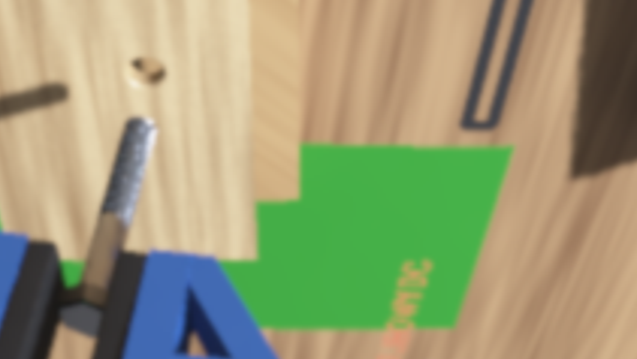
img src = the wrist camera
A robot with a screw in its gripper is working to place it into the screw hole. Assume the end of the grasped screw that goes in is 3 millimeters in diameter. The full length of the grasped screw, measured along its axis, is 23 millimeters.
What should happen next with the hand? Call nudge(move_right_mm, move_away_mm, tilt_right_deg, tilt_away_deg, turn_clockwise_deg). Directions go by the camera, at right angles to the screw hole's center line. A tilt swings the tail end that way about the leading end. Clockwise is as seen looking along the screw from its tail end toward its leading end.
nudge(0.1, 1.1, 8, -1, 0)
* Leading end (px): (139, 126)
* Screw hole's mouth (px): (145, 73)
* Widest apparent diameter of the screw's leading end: 32 px
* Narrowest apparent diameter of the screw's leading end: 22 px
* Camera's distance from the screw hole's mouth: 11.0 cm
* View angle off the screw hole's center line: 41.3 degrees

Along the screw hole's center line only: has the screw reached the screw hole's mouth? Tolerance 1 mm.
No
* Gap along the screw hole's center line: 8.9 mm
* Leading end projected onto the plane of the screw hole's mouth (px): (145, 64)
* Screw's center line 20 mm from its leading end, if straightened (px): (127, 297)
